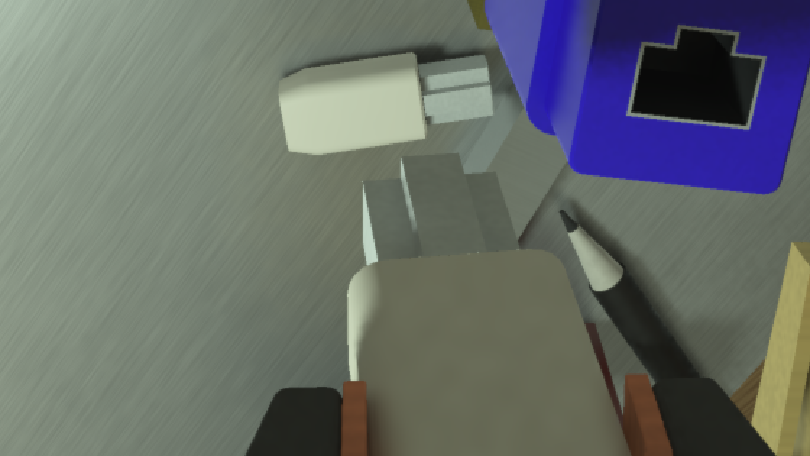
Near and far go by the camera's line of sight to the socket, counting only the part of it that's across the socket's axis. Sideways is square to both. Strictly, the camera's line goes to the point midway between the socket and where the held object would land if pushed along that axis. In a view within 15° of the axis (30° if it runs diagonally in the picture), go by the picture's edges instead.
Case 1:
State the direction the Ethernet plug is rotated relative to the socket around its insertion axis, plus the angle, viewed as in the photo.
counterclockwise, 9°

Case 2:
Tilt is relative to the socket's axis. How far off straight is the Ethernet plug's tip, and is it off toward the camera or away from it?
11°, toward the camera

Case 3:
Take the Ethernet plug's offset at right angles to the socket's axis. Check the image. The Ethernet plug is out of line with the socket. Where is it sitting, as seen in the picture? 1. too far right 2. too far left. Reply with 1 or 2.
2

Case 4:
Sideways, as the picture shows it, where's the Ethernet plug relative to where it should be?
Too far left

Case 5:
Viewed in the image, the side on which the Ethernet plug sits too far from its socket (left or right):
Left
